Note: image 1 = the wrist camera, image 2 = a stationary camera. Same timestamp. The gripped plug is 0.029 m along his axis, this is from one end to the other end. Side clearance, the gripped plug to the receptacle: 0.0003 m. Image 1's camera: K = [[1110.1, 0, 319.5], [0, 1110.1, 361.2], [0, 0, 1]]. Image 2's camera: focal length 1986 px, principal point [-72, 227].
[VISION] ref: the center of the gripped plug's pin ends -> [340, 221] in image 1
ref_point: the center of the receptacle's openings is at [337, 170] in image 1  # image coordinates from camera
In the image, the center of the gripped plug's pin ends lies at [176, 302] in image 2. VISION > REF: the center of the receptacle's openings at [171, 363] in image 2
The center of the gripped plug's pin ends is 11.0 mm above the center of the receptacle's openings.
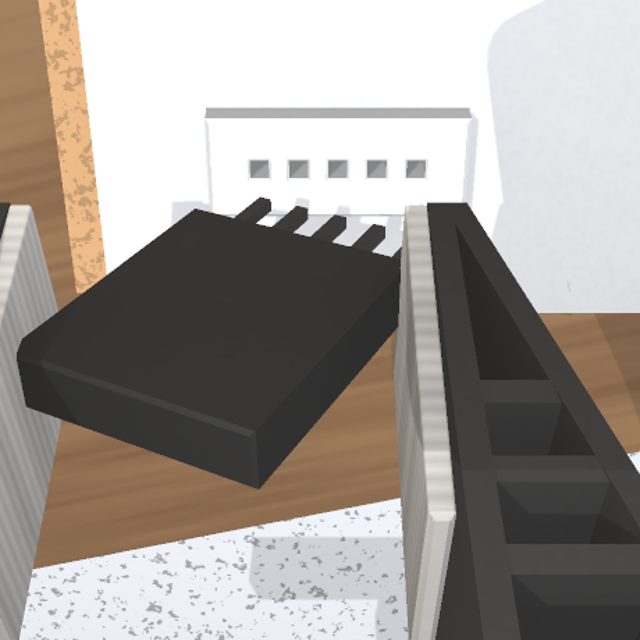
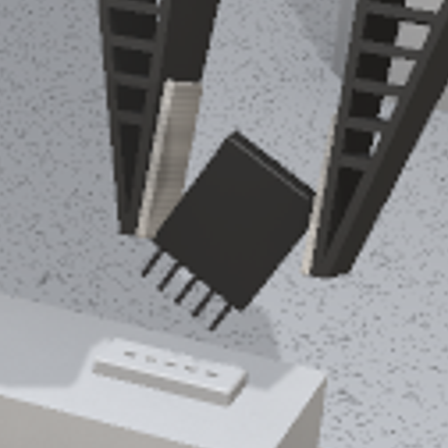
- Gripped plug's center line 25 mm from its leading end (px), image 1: [163, 385]
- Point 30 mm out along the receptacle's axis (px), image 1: [343, 342]
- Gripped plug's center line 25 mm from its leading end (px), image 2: [264, 187]
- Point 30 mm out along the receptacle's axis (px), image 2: [188, 193]
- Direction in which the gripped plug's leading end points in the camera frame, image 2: [-0.49, 0.73, 0.47]
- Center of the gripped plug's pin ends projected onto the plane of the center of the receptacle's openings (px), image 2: [170, 363]
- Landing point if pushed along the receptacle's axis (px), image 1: [338, 169]
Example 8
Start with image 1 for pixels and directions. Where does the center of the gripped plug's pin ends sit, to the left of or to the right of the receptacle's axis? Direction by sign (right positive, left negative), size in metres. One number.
+0.0001
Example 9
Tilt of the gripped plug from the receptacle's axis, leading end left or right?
Right
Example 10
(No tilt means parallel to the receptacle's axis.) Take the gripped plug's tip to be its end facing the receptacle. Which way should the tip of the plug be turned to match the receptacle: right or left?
Left
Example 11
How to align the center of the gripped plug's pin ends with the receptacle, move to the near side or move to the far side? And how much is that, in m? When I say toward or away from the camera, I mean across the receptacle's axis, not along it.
Far side, 0.0001 m
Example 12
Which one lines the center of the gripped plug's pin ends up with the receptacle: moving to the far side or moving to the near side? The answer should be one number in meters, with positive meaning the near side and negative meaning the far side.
-0.0001
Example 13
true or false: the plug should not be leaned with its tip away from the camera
false
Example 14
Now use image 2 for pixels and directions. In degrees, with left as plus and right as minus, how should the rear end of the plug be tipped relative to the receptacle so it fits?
+28°
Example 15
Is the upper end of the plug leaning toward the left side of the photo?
No
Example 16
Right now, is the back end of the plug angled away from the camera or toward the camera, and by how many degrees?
Toward the camera, 5 degrees
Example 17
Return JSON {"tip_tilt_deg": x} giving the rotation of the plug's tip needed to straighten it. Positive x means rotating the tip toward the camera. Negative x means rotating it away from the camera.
{"tip_tilt_deg": 5}
